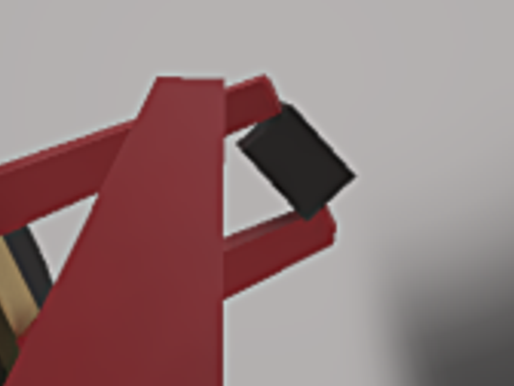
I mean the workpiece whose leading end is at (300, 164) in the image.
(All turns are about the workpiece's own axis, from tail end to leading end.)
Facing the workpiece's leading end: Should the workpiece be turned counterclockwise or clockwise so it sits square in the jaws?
clockwise
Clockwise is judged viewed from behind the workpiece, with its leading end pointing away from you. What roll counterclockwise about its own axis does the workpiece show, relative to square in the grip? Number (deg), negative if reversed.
-18
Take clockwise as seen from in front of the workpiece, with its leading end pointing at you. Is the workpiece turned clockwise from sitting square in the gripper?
no
